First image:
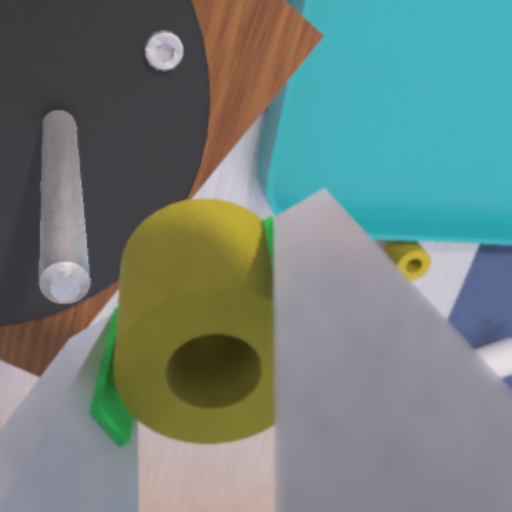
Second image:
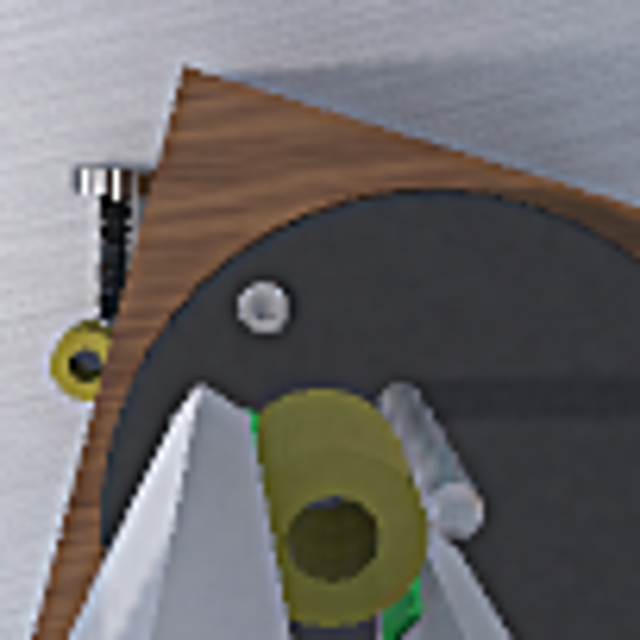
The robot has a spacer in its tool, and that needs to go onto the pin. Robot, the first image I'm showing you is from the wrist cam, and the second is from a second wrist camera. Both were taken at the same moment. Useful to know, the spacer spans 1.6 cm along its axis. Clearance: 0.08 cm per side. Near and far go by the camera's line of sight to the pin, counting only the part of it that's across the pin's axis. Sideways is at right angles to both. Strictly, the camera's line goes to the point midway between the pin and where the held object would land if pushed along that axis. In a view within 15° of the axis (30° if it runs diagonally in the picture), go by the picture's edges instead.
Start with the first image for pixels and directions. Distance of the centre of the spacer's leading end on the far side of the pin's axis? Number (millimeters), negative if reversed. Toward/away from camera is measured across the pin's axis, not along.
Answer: -9.7

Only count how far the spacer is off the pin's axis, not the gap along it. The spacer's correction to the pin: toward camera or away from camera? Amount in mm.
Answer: Away from camera, 9.7 mm.

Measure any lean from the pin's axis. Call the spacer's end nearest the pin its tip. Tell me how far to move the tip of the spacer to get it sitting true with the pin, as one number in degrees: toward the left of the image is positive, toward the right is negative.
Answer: 6.7°

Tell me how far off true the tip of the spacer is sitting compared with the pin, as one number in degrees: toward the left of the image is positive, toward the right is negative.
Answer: -6.7°

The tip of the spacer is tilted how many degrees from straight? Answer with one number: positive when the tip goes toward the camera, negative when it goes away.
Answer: -1.5°
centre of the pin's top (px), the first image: (65, 289)
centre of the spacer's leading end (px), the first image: (202, 270)
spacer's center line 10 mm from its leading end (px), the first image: (209, 330)
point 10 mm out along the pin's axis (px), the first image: (67, 338)
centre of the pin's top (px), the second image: (456, 515)
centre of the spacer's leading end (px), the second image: (318, 470)
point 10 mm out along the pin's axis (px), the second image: (470, 544)
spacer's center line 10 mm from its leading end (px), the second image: (327, 512)
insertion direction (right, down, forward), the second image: [-0.04, -0.28, 0.96]
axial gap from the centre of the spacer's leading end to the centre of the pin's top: 15.5 mm
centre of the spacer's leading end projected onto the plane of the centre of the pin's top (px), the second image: (310, 432)
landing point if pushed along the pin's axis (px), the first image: (178, 200)

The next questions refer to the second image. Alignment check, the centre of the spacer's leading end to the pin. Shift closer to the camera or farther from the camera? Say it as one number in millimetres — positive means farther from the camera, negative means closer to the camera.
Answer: 14.0
